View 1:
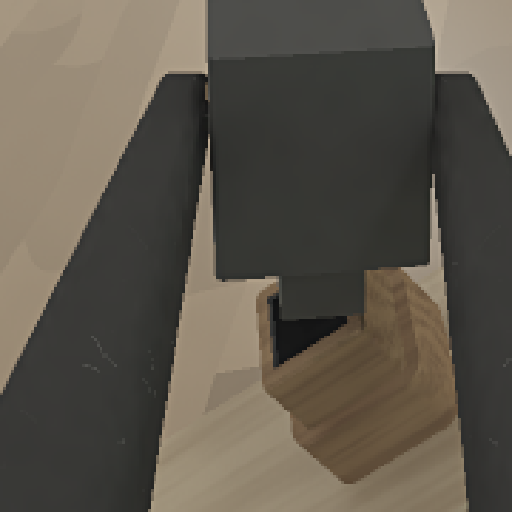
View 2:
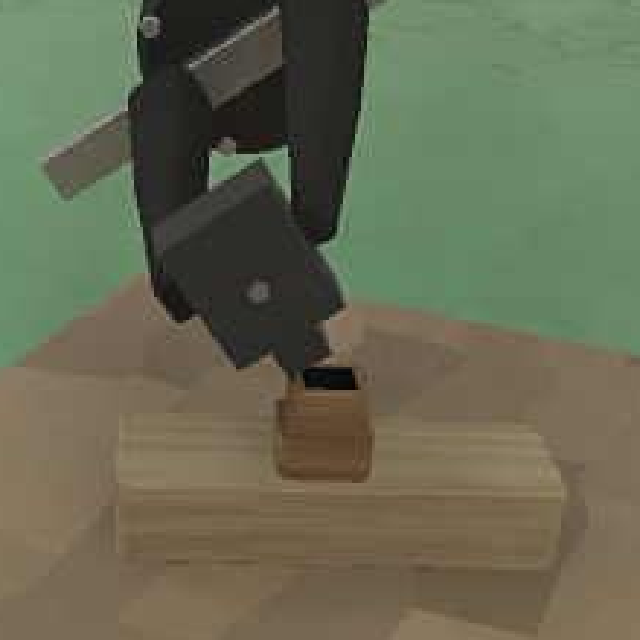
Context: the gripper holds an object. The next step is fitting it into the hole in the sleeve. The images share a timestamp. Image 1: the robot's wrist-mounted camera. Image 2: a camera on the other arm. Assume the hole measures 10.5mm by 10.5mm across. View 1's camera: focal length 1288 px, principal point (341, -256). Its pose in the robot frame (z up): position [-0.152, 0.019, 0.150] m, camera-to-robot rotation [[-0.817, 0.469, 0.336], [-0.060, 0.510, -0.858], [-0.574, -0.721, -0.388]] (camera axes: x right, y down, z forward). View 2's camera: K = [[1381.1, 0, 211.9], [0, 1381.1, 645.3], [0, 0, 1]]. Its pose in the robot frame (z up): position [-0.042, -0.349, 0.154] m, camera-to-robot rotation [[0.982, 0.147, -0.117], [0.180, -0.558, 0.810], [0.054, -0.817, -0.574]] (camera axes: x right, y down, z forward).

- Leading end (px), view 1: (319, 288)

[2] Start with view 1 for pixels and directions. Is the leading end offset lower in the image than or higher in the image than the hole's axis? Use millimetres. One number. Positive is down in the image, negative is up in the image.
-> -2.9

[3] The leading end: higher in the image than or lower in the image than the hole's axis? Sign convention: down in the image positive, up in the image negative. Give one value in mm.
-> -2.9
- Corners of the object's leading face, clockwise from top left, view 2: (285, 356), (325, 332), (331, 354), (290, 378)
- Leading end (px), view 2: (307, 355)
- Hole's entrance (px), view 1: (306, 309)

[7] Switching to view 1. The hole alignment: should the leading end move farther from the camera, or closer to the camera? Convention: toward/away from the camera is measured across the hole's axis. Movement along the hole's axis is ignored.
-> Farther

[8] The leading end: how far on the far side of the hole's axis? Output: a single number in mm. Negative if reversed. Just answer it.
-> -4.0
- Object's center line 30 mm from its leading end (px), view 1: (317, 79)

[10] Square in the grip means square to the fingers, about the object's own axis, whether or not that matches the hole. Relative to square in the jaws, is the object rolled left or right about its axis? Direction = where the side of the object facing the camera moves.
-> Right
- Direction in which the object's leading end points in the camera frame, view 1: [0.00, 0.94, 0.33]

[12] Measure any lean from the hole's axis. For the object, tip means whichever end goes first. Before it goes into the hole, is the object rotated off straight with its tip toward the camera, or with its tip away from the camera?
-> It's rotated with its tip away from the camera.
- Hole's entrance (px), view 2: (328, 377)
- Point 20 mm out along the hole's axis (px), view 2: (339, 283)
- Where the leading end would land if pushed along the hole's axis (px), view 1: (337, 305)
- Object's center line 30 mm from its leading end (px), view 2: (230, 239)
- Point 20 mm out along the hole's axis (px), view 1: (209, 218)
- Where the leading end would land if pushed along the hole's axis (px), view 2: (306, 372)

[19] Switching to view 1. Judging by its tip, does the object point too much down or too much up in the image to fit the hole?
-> down

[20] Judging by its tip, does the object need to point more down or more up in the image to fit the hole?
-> up
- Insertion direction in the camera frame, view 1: [0.57, 0.72, 0.39]

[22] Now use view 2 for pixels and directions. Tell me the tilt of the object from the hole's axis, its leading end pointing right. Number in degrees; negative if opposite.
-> 34.5

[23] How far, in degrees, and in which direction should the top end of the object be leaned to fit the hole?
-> 34.5° to the right
